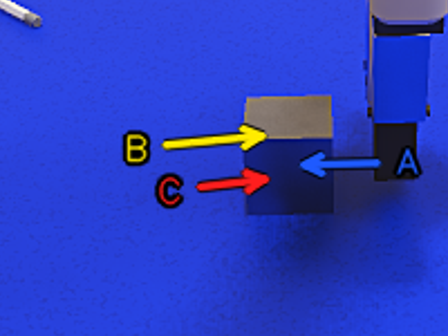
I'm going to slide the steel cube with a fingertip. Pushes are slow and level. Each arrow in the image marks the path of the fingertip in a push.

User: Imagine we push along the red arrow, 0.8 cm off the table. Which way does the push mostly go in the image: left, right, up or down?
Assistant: right

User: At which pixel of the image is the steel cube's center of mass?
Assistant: (290, 154)

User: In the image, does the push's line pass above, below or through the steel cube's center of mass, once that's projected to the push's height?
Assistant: Through it

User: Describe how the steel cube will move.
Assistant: It slides along with almost no turn.
